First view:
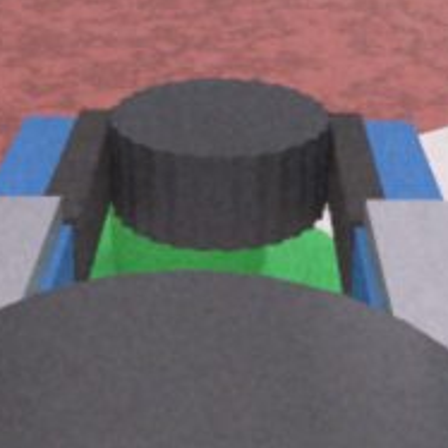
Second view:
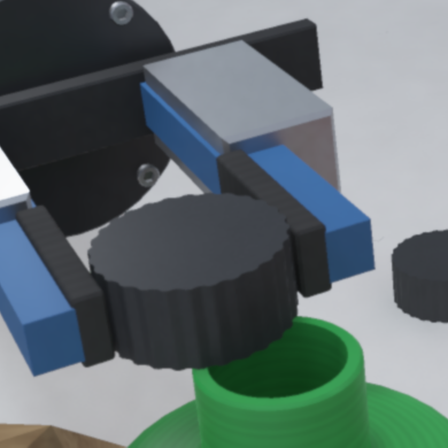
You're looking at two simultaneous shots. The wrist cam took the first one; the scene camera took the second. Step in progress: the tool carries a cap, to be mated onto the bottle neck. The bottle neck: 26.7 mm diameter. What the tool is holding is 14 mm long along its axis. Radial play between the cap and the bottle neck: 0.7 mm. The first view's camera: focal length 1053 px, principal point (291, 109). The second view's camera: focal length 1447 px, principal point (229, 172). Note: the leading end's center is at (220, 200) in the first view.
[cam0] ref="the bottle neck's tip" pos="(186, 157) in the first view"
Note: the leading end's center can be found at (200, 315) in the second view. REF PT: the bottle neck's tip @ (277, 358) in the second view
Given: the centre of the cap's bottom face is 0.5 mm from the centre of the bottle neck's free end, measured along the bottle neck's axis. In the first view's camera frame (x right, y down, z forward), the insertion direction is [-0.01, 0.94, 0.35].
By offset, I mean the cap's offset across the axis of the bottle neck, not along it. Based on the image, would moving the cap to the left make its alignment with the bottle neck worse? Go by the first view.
No

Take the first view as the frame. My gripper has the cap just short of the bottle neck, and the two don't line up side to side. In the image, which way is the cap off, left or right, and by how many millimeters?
Right, 5 mm

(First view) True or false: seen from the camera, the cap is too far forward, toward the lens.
True

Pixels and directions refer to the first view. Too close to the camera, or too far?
Too close.

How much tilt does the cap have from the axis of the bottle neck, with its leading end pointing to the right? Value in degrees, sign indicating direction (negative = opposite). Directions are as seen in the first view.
-1

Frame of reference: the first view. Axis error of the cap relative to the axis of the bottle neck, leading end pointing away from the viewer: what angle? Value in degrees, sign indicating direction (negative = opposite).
0

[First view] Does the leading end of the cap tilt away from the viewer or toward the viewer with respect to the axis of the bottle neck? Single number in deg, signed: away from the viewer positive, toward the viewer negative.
0
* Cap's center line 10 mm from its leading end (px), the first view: (220, 139)
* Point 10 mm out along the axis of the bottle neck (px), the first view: (185, 101)
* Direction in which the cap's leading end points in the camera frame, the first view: [-0.03, 0.94, 0.35]
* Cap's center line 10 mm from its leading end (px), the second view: (191, 261)
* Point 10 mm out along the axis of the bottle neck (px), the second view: (271, 302)
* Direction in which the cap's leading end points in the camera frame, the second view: [0.12, 0.90, 0.42]
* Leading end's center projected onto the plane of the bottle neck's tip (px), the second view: (200, 317)
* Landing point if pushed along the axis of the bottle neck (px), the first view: (220, 204)

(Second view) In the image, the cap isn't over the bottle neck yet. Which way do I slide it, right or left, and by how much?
Right, 11 mm

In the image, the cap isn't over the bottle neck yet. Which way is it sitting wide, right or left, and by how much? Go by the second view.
Left, 11 mm
